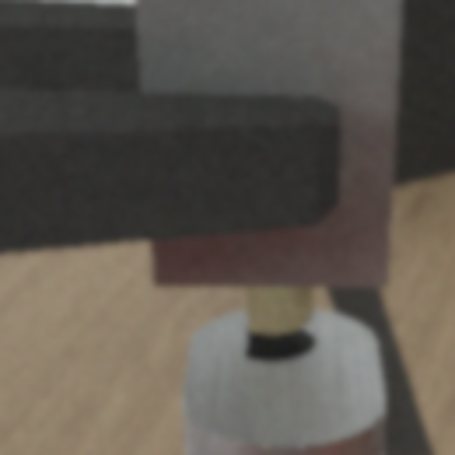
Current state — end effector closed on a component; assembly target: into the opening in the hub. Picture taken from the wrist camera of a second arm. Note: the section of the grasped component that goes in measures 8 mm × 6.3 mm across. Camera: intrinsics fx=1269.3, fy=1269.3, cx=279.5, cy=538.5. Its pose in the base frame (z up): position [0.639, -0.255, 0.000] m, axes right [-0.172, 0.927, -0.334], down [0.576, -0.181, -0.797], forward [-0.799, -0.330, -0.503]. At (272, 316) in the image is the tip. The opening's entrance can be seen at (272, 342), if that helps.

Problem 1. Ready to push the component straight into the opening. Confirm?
Yes. It's lined up and straight, so slide it straight in.

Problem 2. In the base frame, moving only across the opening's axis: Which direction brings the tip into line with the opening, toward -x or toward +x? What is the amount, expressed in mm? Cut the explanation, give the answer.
0 mm

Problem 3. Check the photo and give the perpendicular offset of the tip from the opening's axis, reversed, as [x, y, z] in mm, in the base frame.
[0.0, 0.0, 0.0]

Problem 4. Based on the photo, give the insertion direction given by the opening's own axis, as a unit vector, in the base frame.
[0.02, -0.33, -0.94]

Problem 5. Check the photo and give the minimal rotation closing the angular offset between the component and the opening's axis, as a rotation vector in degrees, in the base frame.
[0, 0, 0]

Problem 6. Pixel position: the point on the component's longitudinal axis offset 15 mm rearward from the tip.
(271, 159)

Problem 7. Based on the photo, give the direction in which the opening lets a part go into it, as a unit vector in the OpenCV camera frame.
[0.00, 0.83, 0.56]

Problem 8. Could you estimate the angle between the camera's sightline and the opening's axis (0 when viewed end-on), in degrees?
65°

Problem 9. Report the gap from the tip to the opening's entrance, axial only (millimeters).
3 mm

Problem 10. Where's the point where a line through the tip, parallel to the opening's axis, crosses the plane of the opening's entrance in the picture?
(272, 342)

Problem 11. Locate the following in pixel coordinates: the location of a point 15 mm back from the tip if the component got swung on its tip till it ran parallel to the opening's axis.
(271, 159)
